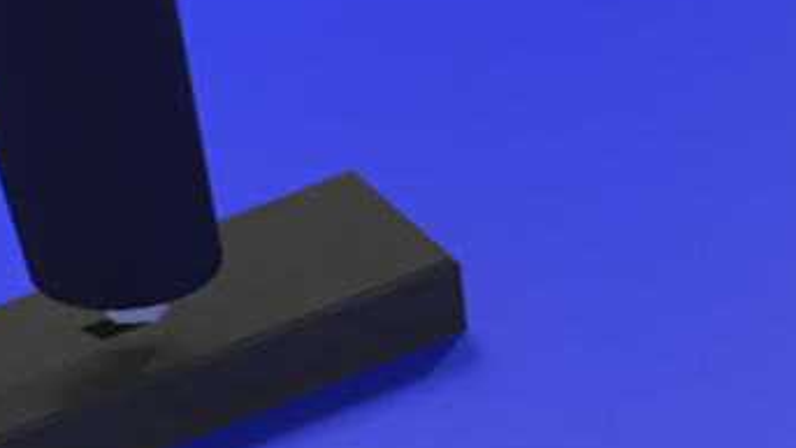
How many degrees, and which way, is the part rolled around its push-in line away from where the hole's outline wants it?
30° clockwise.

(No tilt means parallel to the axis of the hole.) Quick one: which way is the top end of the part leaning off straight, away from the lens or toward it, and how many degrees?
Toward the lens, 9°

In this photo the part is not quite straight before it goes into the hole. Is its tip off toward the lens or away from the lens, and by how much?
Away from the lens, 9°

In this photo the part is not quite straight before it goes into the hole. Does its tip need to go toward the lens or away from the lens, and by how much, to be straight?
Toward the lens, 9°

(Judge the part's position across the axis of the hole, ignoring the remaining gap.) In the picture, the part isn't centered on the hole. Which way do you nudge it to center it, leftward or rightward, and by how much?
Leftward, 1.1 mm

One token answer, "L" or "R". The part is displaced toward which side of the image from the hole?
R

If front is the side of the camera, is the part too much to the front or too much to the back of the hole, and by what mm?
Too much to the front, 2.4 mm.

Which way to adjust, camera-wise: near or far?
Far.
